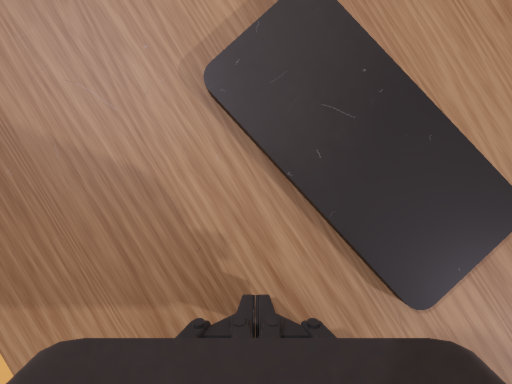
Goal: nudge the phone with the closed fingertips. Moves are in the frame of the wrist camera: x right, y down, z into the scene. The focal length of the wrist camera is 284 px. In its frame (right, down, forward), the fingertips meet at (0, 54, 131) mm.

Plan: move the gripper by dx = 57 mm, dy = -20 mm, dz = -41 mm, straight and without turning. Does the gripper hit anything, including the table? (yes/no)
no

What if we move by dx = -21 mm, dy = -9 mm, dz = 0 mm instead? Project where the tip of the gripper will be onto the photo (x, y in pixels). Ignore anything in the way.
(210, 290)
